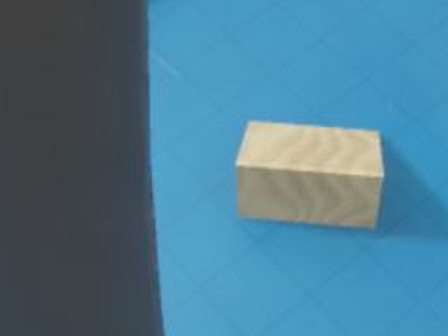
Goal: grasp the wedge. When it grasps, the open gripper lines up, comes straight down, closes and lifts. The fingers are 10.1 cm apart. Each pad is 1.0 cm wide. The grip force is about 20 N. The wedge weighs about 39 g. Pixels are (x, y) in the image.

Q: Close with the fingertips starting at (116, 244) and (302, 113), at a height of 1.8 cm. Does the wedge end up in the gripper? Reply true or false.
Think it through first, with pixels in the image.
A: Way in: clear.
The fingers overlap it by 1.3 cm from their tips.
They meet a corner or a slope.
That's too steep for friction to hold.
Answer: false
